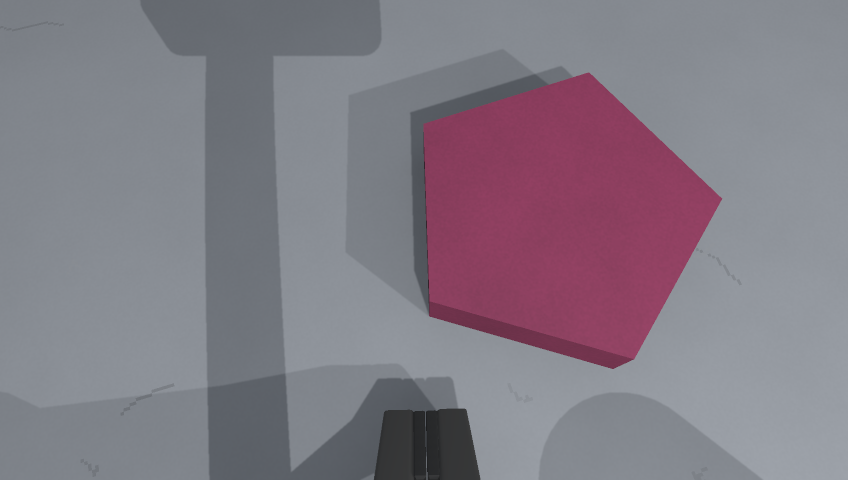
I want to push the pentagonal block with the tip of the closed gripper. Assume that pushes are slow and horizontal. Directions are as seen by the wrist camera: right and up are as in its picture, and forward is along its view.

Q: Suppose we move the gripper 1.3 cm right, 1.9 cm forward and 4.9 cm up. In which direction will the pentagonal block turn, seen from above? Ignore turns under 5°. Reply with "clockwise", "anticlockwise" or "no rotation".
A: clockwise

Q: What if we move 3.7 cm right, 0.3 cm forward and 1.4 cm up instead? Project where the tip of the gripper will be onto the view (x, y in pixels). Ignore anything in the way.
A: (588, 365)

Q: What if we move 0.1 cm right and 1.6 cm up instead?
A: (431, 356)

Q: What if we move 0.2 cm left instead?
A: (418, 429)

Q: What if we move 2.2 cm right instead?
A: (525, 429)
